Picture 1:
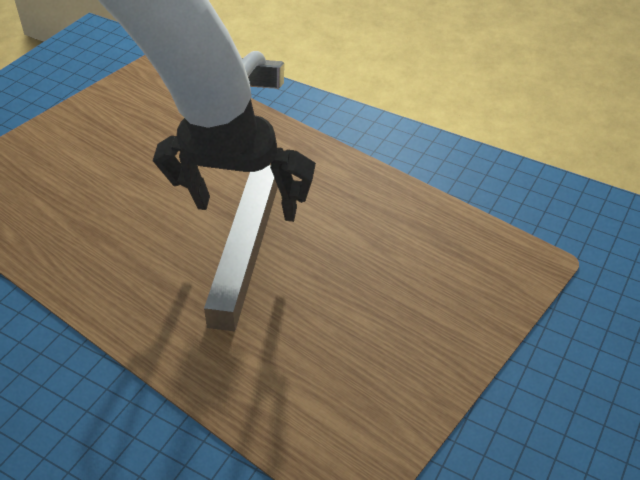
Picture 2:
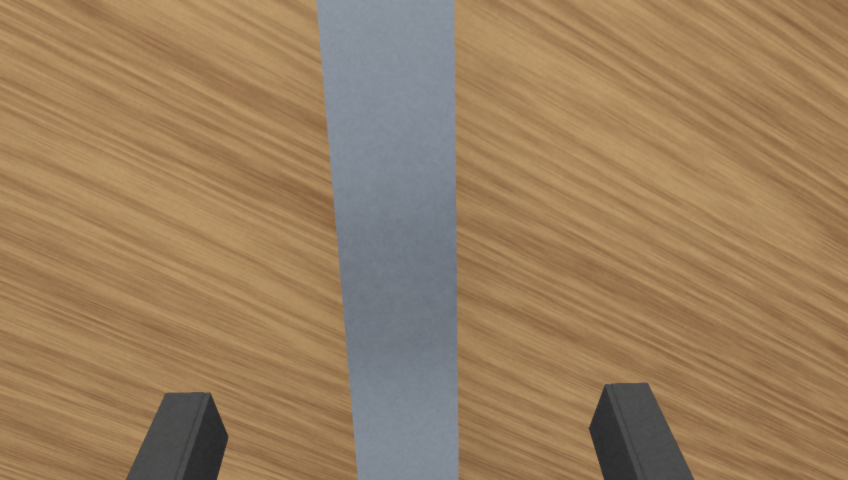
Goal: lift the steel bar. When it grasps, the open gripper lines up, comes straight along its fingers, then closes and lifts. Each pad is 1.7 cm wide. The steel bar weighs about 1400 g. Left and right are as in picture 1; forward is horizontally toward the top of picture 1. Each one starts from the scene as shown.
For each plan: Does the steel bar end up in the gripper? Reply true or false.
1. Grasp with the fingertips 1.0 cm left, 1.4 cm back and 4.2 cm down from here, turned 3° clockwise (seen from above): true
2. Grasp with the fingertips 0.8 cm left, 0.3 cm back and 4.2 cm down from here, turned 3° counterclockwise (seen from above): true
